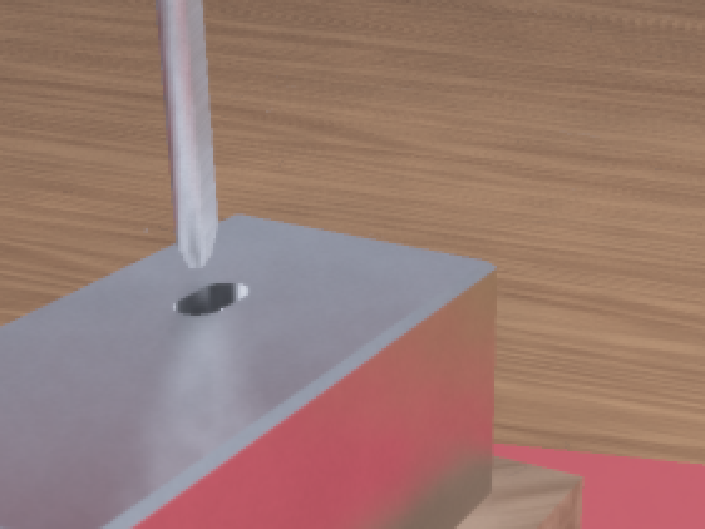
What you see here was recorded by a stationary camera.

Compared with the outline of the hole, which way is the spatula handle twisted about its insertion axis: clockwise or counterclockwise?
It's twisted counterclockwise.
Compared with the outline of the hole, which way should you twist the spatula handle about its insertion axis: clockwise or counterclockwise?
Twist it clockwise.
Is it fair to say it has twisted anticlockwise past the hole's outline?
Yes
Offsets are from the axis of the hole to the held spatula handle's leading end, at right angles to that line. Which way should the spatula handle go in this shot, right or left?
It should go right.
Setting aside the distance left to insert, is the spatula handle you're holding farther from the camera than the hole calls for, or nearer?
Farther
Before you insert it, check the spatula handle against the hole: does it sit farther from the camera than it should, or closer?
Farther
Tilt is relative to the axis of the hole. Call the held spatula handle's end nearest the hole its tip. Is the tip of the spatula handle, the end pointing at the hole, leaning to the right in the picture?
Yes
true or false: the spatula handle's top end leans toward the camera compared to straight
true
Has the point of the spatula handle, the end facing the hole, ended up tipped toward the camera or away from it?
Away from it
